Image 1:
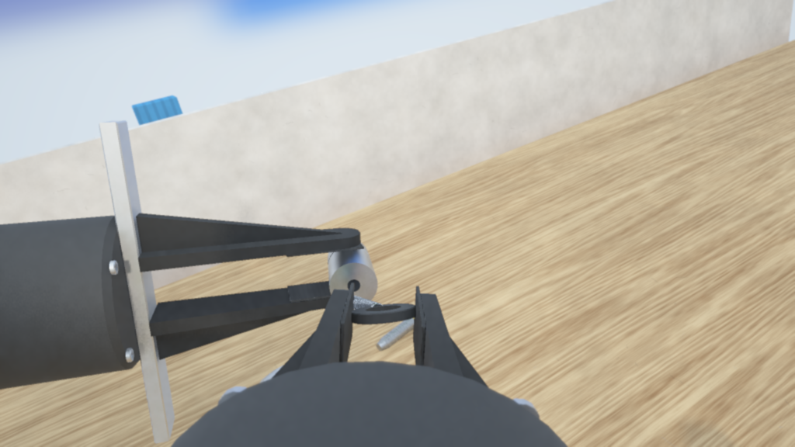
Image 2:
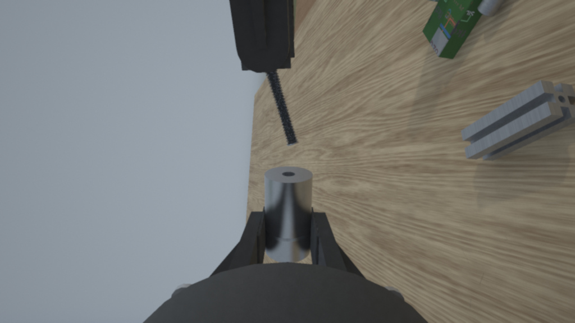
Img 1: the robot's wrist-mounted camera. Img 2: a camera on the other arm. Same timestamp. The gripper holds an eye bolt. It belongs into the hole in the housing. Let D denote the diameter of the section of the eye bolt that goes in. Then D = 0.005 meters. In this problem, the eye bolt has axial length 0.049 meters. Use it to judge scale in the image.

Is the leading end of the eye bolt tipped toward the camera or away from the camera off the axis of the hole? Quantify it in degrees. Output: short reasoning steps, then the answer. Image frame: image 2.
If it were straight, the eye bolt would be seen about 75° from end-on
It's seen about 85° from end-on
Its back end leans 85 - 75 = 10° away from the camera, so its leading end points toward the camera
Final answer: toward, 10°
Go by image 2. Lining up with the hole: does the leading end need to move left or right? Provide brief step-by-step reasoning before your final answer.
Leading end at [293, 144], hole at [288, 174]
Gap along the axis ≈ 12.5 mm
Pushed straight in, it lands at [292, 174]
Its miss has a component of 4.1 px right
Scale that way ≈ 2.52 px/mm
Offset = 4.1 / 2.52 = 1.6 mm
Final answer: left
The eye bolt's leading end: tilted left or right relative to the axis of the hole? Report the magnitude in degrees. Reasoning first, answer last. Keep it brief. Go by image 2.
Leading end at [293, 144]
20 mm back along its center line: [277, 93]
If it were straight, that would be at [293, 91]
The difference has a component of 16.1 px left
At about 2.69 px/mm, that's 16.1 / 2.69 = 6.0 mm
Its back end leans asin(6.0 / 20) = 17° that way, so its leading end points right
Final answer: right, 17°
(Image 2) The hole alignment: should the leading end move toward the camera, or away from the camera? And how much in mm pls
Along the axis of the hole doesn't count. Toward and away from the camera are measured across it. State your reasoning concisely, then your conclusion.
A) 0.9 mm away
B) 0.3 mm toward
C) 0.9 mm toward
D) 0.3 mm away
Image 2: leading end at [293, 144], hole at [288, 174]
Image 1: leading end at [354, 302], hole at [353, 285]
Let g be the gap along the axis, d the offset away from image 2's camera, and s the offset to the right in image 2
s ≈ 1.6 mm
In image 2 it looks 11.4 mm out along the axis: 0.94 g + 0.34 d = 11.4
In image 1 it looks -1.1 mm across the axis (right is positive): 0.99 d - 0.14 s = -1.1
Solving: g = 12.4 mm, d = -0.9 mm
Final answer: A
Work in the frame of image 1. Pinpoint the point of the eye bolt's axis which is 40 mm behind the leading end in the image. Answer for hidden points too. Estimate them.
[384, 313]
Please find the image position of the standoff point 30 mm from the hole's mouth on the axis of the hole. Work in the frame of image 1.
[360, 318]
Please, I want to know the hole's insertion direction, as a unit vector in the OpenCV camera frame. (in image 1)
[-0.15, -0.25, 0.96]
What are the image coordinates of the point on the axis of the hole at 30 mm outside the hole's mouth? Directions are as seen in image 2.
[289, 98]
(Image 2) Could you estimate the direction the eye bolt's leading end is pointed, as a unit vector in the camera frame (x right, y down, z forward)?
[0.29, 0.95, 0.13]
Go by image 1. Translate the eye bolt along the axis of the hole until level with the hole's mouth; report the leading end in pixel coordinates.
[351, 289]
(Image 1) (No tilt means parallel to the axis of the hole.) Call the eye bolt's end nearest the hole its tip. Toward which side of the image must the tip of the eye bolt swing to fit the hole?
Right
